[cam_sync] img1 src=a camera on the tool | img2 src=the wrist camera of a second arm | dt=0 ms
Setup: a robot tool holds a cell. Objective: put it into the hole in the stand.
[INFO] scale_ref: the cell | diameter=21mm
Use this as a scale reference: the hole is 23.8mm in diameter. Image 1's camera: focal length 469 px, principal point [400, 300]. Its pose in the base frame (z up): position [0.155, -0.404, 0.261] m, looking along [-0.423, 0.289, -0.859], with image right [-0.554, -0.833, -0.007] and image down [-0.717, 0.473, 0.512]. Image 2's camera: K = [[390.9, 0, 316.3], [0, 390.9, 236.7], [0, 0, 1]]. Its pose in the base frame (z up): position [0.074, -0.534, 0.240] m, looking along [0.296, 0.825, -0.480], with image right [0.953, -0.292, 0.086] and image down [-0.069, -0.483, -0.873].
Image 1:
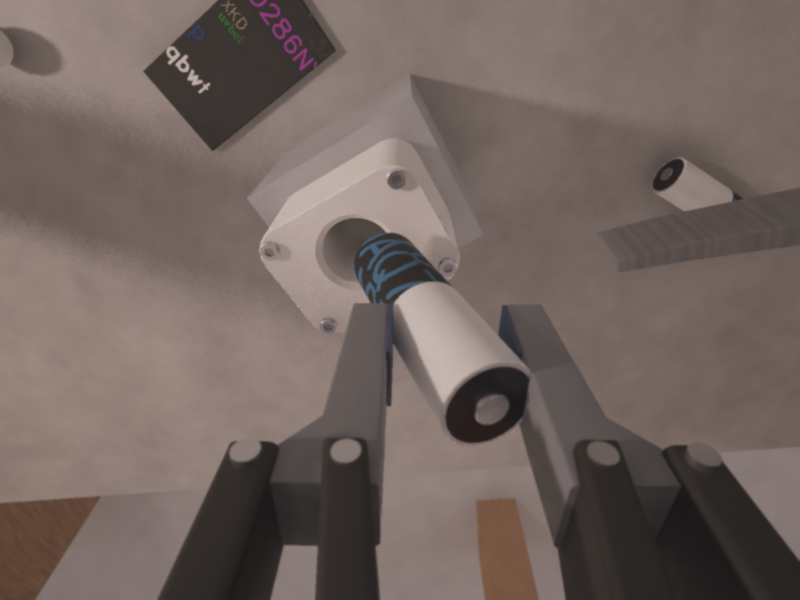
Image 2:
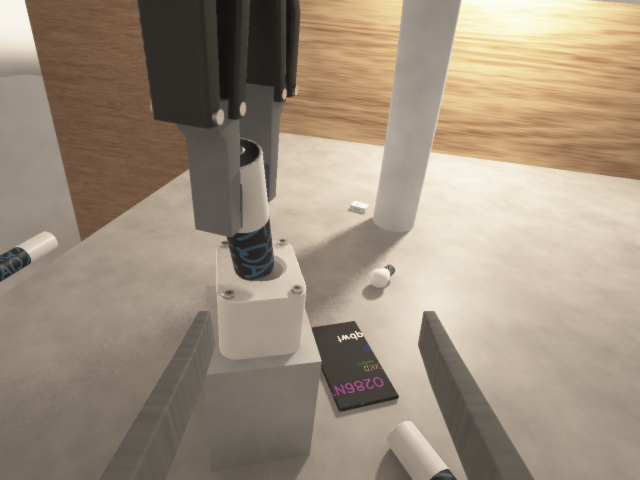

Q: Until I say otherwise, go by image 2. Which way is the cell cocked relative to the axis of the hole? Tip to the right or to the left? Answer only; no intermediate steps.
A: Right
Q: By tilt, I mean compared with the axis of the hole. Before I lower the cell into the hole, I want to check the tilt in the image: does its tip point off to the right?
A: Yes
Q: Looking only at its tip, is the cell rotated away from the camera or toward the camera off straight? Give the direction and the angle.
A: Away from the camera, 18°
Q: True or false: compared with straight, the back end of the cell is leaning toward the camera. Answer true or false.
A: true
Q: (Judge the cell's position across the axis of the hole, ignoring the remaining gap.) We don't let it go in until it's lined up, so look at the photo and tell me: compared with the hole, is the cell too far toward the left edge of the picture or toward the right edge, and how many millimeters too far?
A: Toward the left edge, 3.9 mm
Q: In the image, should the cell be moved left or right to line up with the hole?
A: Right
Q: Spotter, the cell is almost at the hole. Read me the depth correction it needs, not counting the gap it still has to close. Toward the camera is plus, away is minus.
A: -8.8 mm
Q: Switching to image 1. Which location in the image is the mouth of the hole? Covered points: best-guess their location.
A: [357, 253]
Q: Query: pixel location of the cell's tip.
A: [385, 263]
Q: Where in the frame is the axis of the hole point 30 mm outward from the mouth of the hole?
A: [347, 300]
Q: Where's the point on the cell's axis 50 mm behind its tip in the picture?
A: [448, 350]
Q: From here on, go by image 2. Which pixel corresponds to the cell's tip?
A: [254, 265]
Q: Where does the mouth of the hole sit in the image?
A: [261, 266]
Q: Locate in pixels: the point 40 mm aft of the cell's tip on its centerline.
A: [244, 208]
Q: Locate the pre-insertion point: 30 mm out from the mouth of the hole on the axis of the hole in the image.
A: [262, 217]
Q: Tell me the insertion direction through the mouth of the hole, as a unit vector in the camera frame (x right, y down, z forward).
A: [-0.09, 0.87, 0.48]
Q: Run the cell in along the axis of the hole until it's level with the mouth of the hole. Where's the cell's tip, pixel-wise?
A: [254, 275]
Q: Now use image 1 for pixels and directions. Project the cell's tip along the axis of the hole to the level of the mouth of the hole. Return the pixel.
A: [386, 254]
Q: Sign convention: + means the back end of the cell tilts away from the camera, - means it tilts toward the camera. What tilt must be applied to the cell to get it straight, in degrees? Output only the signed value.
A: +4
